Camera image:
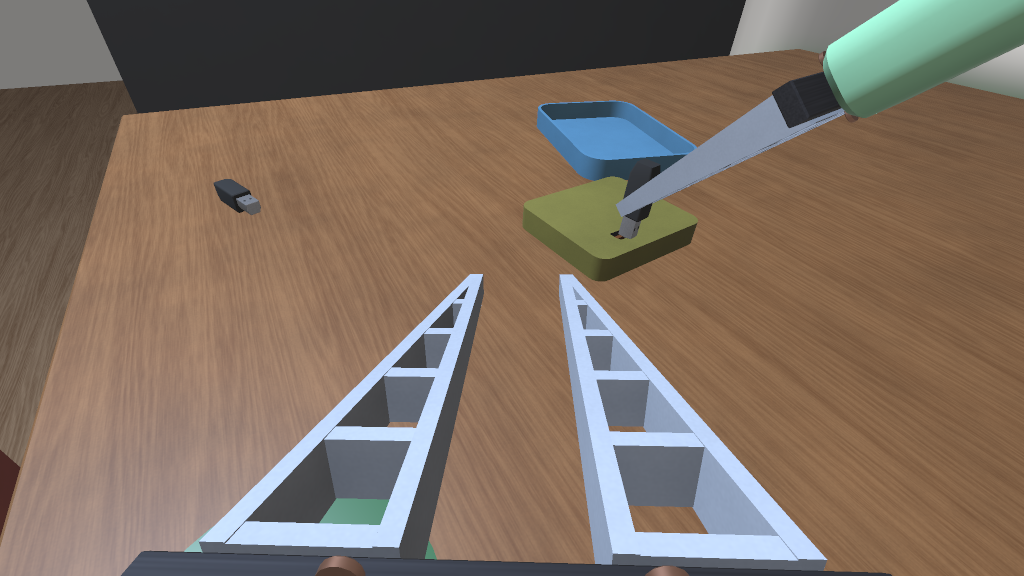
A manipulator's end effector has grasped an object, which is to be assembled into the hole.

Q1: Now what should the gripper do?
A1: Tilt the object's back end 3° to the left, pivoting on its tip. Twist it 9° clockwise, as seen from its back end. Move the object 4.1 mm to the left and 1.6 mm further from the camera. Then guide it straight in.
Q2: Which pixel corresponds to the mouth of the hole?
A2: [620, 234]
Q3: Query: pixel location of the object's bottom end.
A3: [627, 235]
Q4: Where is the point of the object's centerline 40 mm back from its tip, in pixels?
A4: [648, 164]
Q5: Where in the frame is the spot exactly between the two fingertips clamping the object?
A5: [631, 205]
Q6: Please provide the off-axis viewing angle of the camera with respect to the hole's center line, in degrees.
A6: 60°
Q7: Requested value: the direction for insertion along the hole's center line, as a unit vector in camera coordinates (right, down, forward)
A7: [-0.04, 0.79, 0.62]
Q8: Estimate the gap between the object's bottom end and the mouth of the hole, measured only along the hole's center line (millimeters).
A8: 1.7 mm
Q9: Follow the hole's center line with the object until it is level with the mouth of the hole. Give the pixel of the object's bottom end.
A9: [627, 237]
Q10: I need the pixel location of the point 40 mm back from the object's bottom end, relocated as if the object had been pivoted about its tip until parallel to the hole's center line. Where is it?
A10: [644, 164]
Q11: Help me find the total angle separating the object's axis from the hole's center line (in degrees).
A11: 3°
